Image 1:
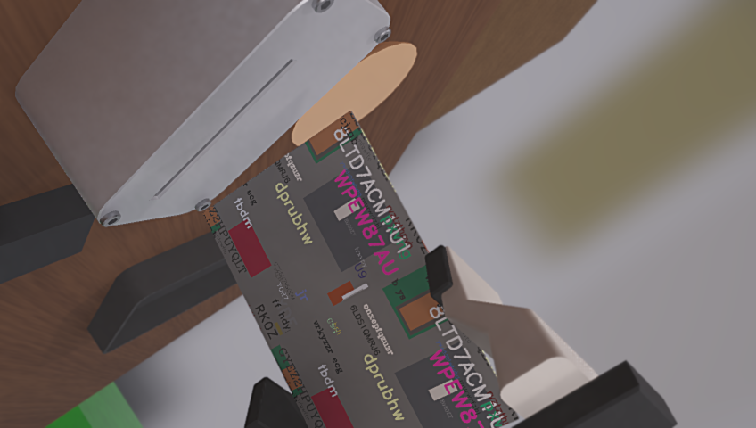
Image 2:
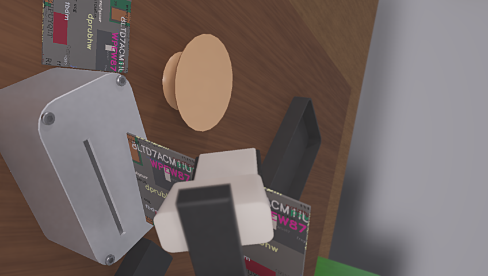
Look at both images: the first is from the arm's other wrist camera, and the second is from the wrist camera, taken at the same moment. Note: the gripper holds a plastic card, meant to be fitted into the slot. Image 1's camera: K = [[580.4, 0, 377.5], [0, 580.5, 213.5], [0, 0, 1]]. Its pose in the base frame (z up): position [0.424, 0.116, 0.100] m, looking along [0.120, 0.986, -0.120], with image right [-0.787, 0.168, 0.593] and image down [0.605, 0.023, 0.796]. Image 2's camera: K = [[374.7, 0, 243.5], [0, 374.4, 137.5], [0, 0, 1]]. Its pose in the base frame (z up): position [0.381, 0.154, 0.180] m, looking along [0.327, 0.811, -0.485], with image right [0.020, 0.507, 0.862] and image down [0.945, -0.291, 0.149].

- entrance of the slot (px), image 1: (220,134)
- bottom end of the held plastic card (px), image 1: (272,164)
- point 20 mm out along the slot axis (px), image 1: (263,194)
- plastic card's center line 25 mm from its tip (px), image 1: (314,245)
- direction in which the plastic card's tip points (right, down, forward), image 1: [-0.47, -0.87, 0.13]
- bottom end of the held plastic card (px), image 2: (137,180)
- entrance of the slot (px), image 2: (106,191)
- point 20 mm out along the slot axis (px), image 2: (136,200)
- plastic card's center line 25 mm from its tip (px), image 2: (177,199)
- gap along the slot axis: 1.26 cm
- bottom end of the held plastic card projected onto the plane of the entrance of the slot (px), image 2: (118,175)
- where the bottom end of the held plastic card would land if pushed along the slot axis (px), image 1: (246,128)
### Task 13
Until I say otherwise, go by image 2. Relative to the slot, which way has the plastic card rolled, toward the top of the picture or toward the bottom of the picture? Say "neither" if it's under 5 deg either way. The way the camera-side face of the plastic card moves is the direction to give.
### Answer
neither
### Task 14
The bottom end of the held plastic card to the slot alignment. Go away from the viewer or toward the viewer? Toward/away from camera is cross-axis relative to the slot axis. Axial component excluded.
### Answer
toward
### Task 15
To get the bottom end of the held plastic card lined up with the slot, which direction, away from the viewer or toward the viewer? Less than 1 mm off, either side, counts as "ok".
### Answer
toward
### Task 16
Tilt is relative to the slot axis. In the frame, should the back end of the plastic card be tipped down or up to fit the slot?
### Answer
up
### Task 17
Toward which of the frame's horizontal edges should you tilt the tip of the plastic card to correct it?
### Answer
Toward the bottom edge
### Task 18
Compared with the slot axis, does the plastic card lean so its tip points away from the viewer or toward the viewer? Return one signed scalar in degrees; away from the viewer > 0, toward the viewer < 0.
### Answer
-3.5
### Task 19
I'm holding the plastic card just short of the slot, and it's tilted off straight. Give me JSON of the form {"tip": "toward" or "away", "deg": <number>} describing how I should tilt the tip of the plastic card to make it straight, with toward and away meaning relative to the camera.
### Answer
{"tip": "away", "deg": 3.5}
